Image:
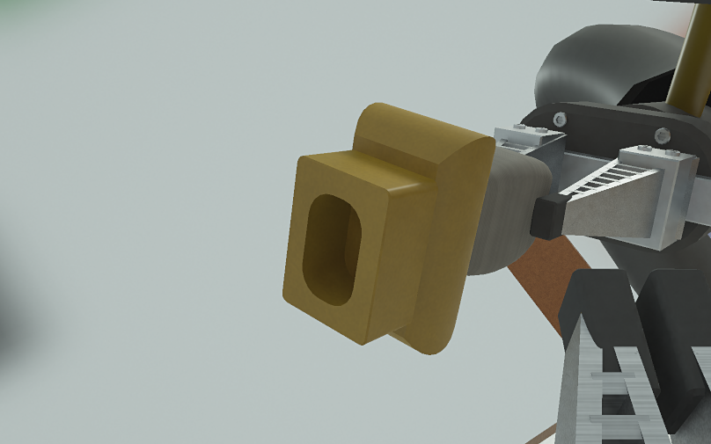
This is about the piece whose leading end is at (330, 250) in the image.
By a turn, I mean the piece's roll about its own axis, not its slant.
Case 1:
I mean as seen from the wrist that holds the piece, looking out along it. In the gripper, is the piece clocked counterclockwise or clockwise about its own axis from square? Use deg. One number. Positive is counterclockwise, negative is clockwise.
6
